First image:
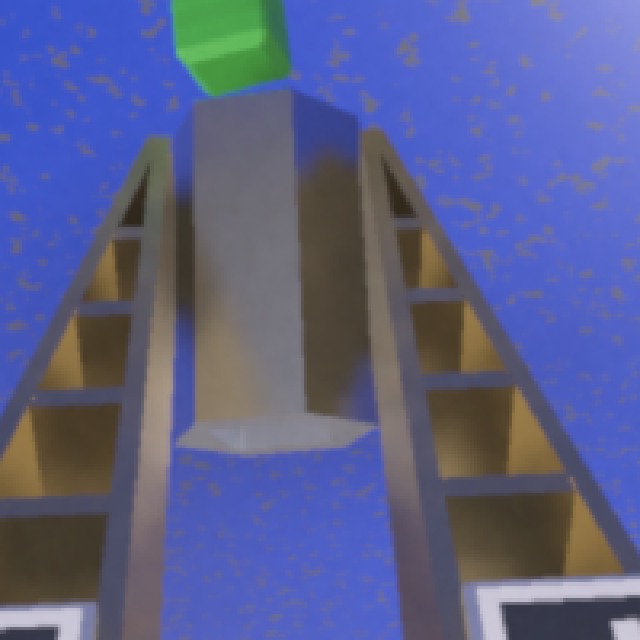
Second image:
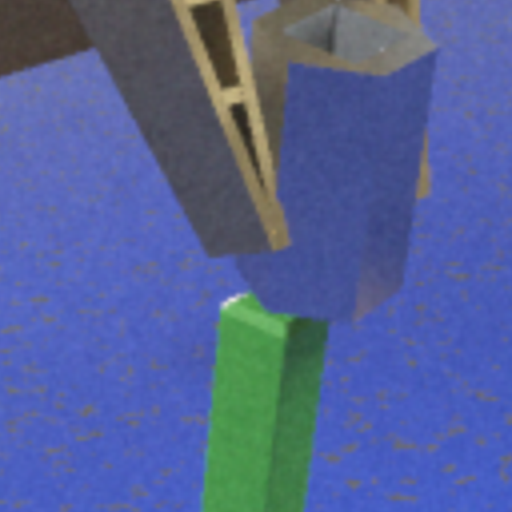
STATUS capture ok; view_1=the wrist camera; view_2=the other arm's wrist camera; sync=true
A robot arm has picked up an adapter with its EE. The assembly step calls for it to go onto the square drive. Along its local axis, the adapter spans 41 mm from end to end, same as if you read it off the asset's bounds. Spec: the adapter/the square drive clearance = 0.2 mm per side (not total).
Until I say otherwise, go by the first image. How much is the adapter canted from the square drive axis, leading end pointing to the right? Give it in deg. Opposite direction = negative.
+5

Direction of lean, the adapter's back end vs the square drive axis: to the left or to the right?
Left

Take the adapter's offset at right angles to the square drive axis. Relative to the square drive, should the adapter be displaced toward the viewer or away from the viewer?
Toward the viewer

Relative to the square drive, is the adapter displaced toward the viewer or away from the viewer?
Away from the viewer

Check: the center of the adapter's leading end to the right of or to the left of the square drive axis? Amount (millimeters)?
2.7 mm right

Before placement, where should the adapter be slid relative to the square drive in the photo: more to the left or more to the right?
It should be slid more to the left.

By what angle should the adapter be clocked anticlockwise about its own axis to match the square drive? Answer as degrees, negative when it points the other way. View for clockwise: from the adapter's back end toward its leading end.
+3
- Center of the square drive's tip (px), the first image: (237, 71)
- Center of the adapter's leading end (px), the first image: (264, 127)
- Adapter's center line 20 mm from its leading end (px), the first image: (269, 271)
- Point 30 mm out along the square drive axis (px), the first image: (262, 284)
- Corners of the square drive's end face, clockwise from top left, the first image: (185, 63), (263, 42), (286, 80), (212, 99)
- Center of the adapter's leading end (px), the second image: (317, 278)
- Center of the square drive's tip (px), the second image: (277, 302)
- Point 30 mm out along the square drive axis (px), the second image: (297, 120)
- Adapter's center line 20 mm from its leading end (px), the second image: (330, 163)
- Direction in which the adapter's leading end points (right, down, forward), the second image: [-0.13, 0.79, 0.60]
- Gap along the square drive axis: 5.9 mm
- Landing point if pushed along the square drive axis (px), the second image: (313, 312)
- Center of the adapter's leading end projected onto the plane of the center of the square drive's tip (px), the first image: (259, 89)
